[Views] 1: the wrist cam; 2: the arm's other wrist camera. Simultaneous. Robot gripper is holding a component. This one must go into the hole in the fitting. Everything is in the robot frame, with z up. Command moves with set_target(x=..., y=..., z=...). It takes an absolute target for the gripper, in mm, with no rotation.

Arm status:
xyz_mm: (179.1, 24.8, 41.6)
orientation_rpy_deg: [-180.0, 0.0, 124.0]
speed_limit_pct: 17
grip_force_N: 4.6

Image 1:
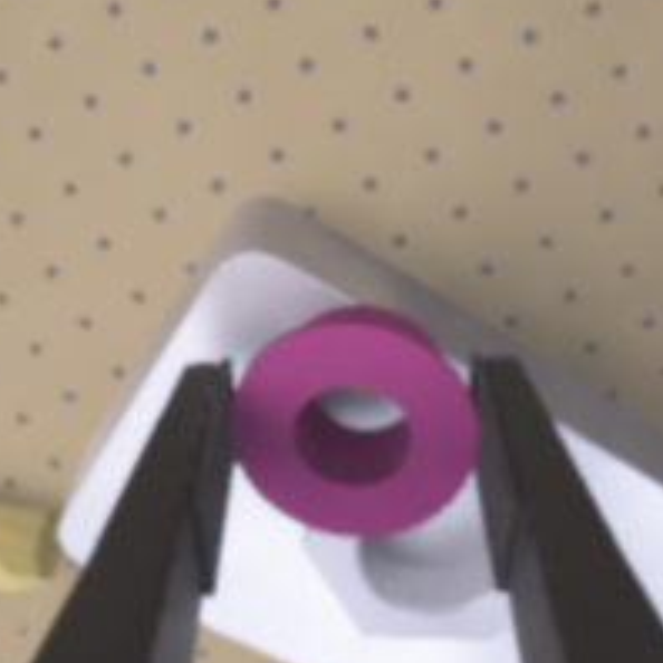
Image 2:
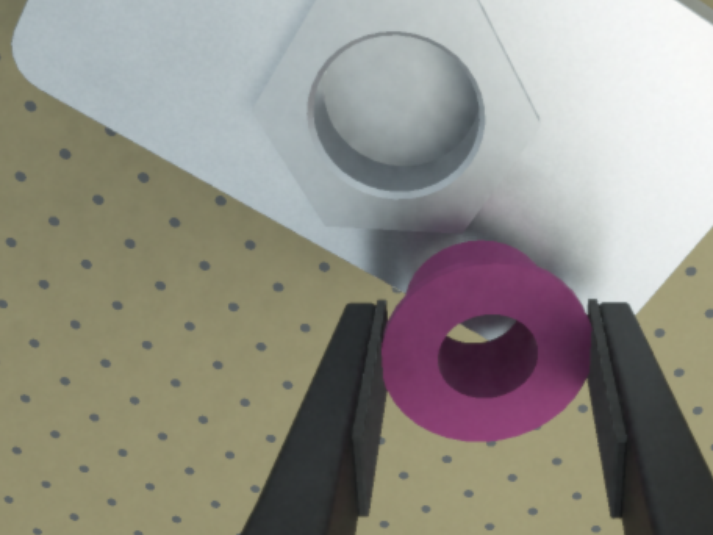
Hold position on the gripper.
set_target(x=179.1, y=24.8, z=41.6)
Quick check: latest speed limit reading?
17%
